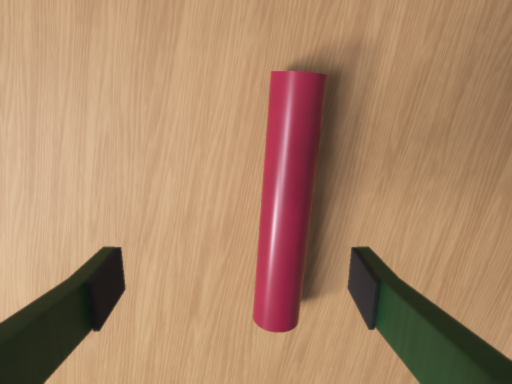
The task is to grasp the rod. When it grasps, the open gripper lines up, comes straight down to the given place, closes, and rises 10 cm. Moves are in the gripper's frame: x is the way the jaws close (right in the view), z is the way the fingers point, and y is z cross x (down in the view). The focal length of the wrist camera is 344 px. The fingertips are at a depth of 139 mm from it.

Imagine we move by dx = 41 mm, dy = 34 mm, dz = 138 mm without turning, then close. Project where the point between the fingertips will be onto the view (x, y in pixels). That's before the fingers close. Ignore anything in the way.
(291, 222)

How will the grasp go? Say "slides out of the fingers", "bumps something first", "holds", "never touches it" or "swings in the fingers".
holds
